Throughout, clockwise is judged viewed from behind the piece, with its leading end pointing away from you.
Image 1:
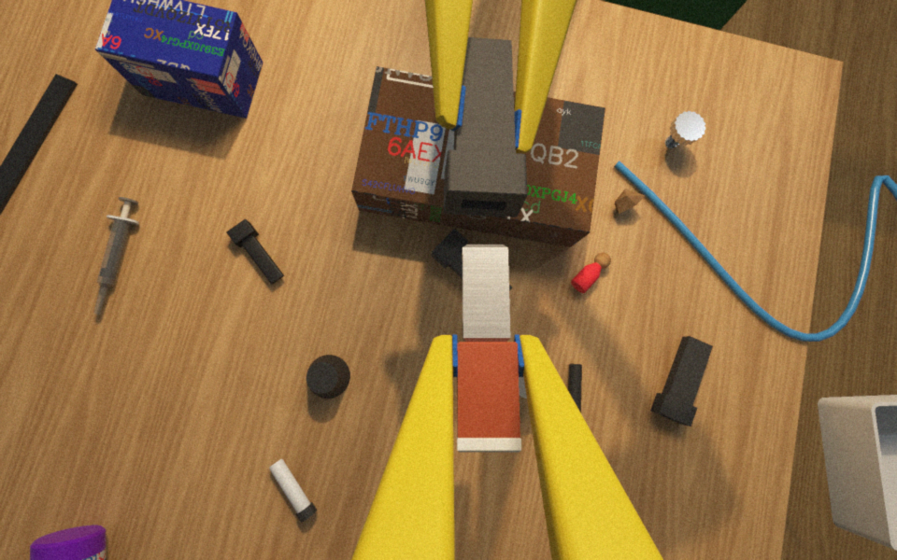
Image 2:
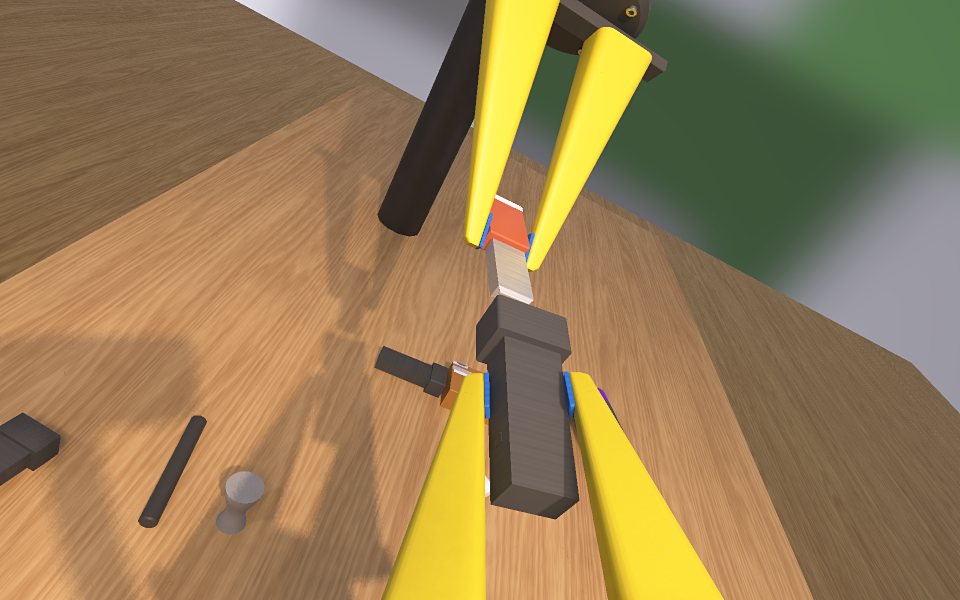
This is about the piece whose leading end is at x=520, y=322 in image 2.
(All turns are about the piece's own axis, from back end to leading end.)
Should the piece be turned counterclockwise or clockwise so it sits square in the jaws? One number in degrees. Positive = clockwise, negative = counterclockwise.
-27

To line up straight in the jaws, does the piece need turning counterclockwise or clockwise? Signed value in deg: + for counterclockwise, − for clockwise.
27
